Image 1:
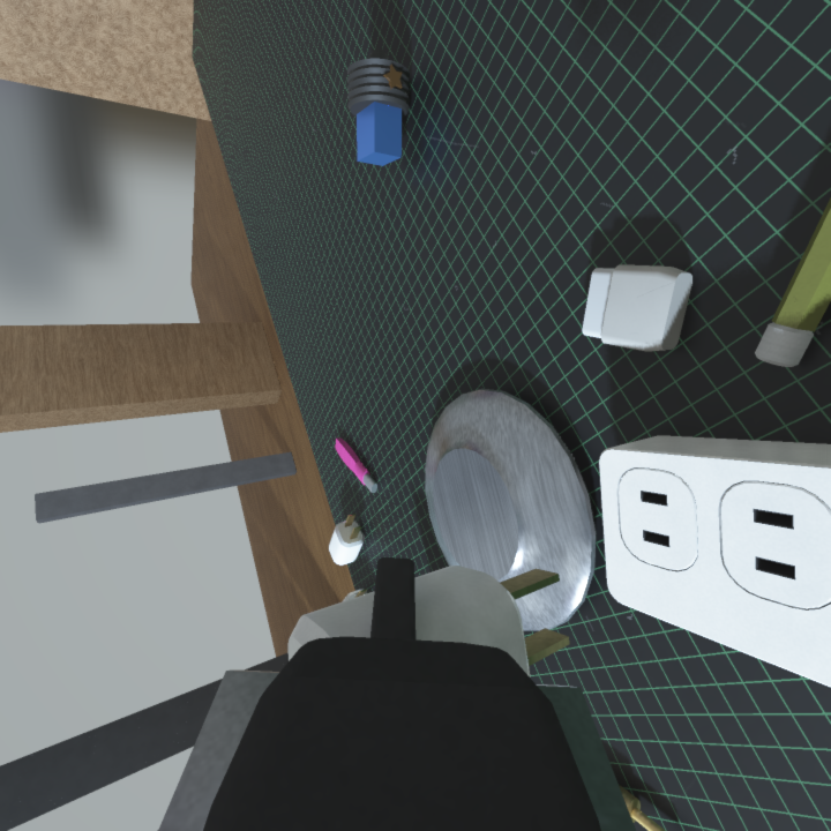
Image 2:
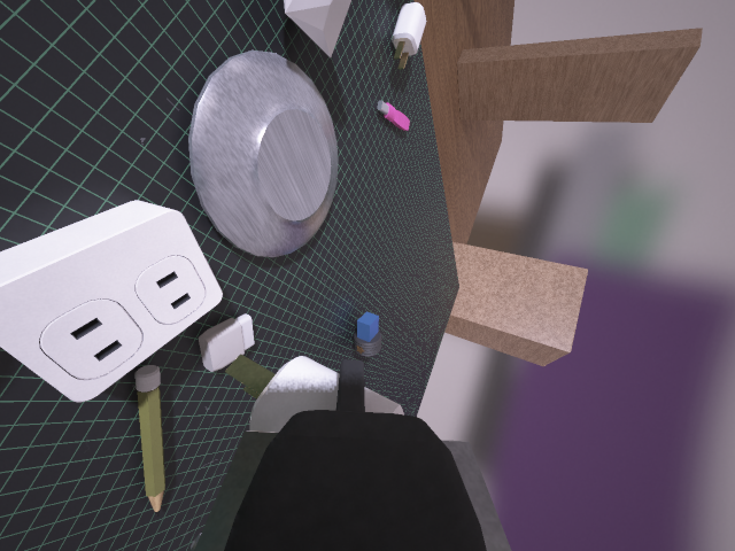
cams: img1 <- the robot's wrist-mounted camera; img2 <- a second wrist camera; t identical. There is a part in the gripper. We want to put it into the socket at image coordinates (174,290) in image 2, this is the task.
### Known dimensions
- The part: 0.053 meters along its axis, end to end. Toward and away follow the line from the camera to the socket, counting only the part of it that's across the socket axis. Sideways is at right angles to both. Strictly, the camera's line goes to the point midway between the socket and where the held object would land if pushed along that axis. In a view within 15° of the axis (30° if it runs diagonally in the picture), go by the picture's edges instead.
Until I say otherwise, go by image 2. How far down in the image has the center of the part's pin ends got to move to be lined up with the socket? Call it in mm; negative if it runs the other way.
-13.8
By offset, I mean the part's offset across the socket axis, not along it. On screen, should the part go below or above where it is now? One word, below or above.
above
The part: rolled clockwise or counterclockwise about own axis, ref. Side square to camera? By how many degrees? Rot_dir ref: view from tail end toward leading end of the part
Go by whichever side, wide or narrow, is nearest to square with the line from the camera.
9° clockwise
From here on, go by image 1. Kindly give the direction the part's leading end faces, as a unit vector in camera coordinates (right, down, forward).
[0.84, -0.10, 0.53]
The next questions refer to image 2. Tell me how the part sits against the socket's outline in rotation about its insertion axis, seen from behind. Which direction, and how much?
Counterclockwise, 8 degrees
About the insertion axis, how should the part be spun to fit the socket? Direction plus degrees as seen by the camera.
CW 8°
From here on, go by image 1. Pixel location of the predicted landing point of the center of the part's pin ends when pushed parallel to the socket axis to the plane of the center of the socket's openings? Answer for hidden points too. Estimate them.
(706, 529)
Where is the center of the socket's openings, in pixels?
(654, 518)
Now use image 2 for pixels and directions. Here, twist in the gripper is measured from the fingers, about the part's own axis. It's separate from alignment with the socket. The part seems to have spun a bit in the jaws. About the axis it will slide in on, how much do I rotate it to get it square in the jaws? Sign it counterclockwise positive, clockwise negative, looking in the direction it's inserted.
-27°
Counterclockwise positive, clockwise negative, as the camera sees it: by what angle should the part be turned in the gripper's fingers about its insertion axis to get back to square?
-27°
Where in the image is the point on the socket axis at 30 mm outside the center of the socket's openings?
(216, 311)
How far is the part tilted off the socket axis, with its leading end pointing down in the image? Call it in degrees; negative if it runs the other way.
-1
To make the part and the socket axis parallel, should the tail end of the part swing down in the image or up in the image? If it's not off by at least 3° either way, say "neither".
neither
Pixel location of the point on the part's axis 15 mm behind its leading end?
(276, 394)
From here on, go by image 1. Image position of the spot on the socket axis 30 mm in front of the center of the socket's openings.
(592, 544)
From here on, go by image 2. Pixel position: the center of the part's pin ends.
(241, 372)
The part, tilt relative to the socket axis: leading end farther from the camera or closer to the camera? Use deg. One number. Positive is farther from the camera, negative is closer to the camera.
-1
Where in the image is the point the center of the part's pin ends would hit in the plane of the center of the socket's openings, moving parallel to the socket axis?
(140, 312)
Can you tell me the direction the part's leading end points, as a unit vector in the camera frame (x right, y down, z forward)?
[-0.86, -0.27, 0.43]
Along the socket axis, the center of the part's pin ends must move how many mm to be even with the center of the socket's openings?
62.4 mm
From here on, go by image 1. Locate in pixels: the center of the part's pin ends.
(553, 604)
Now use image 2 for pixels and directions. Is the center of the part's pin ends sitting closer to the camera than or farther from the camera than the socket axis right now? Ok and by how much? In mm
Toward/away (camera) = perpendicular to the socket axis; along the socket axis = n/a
5.7 mm closer
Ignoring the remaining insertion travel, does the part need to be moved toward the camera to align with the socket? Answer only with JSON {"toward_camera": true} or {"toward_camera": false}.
{"toward_camera": false}
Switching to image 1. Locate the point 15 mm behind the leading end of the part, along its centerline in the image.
(500, 628)
